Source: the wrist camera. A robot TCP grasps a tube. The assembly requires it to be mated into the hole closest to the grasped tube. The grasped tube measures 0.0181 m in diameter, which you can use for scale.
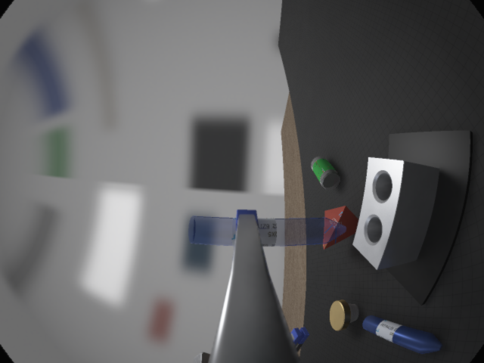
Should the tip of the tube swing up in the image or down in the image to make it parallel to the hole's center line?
Down

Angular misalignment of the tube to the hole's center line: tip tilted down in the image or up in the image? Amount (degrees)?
Up, 2.5°

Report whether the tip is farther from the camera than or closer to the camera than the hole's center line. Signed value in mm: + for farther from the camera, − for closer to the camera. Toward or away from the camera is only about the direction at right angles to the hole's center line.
0

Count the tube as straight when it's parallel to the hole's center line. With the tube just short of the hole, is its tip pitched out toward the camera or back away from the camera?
Back away from the camera

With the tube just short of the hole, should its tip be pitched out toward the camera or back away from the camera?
Out toward the camera

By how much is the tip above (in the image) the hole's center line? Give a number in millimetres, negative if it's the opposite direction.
2
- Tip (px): (344, 229)
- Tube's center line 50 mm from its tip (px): (278, 232)
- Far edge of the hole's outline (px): (365, 230)
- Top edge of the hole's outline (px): (372, 216)
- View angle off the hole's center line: 50.9°
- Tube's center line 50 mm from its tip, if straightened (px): (277, 229)
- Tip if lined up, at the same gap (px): (344, 231)
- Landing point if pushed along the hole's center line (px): (372, 227)
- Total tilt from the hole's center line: 3.4°
